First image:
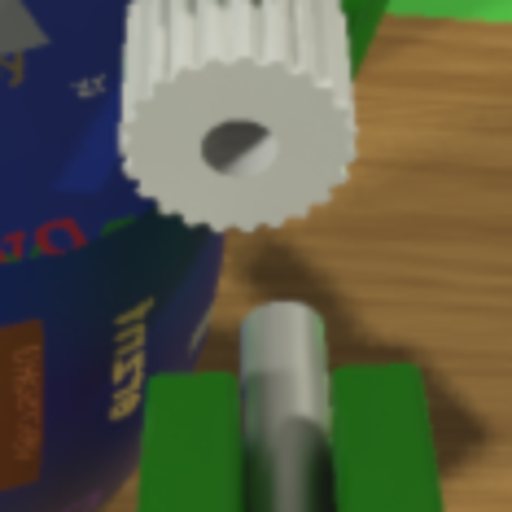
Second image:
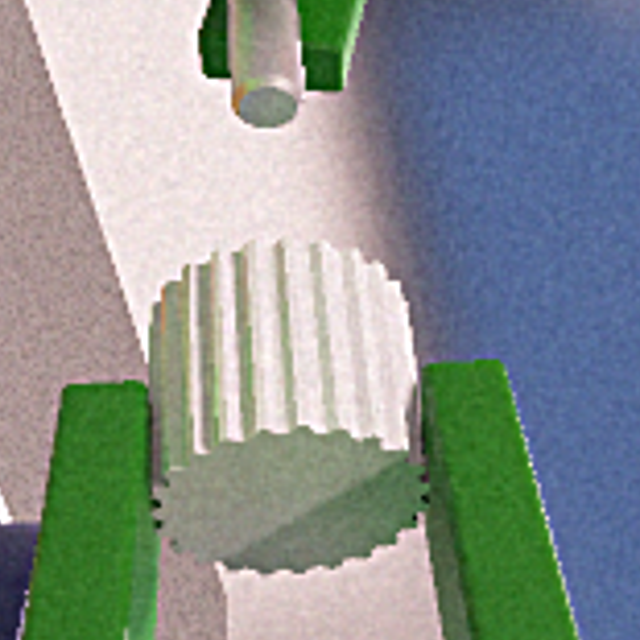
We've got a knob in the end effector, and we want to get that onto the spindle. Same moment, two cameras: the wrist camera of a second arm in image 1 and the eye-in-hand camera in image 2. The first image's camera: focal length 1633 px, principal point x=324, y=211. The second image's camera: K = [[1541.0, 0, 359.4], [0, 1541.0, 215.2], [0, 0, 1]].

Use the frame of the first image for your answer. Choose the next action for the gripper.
Shift the knob 4.1 mm right. Then push it straight on.
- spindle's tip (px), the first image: x=281, y=324
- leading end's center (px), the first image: x=239, y=148
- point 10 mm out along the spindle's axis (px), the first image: x=278, y=256
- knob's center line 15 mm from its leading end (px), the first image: x=237, y=67
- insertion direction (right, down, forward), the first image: [0.05, 0.68, -0.73]
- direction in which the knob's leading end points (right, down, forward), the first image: [0.05, 0.70, -0.72]
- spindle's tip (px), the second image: x=268, y=107
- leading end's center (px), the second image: x=278, y=321
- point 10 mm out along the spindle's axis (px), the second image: x=271, y=170
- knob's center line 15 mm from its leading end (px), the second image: x=287, y=439
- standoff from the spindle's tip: 28.3 mm
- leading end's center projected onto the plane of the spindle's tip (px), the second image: x=268, y=132
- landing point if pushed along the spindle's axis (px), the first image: x=242, y=326
